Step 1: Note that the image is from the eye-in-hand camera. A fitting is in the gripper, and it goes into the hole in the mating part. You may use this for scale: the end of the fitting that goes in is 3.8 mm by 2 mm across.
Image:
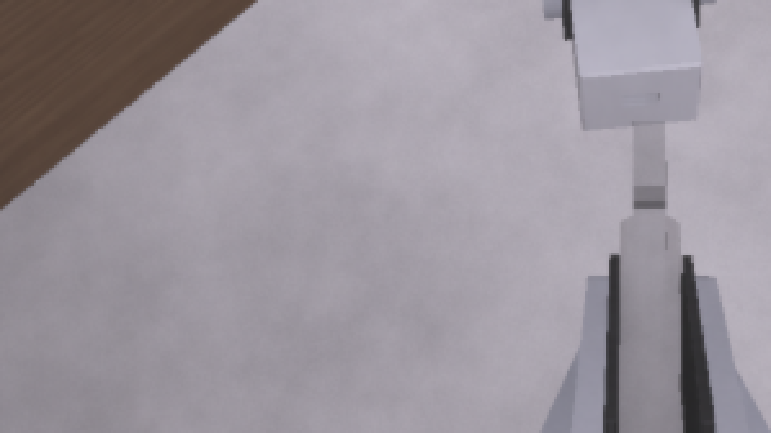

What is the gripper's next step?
Tilt the fitting's rear end 7.1° right, pivoting on its tip. Shift the fitting 1.5 mm closer to the camera. Then push it straight in.

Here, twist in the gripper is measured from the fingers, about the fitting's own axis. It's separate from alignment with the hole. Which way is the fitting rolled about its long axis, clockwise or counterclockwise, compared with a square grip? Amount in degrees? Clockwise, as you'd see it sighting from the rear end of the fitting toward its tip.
Can't tell exactly from this view: somewhere between 25.0° clockwise and 11.0° counterclockwise. I'd look again from closer, or from another side.
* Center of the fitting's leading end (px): (648, 125)
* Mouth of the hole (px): (641, 99)
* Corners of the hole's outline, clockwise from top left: (623, 95), (659, 92), (658, 103), (623, 107)
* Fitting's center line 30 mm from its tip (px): (651, 371)
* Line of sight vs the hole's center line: 58.1°
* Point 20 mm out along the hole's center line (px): (664, 252)
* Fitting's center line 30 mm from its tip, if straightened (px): (686, 369)
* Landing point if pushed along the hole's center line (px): (645, 105)
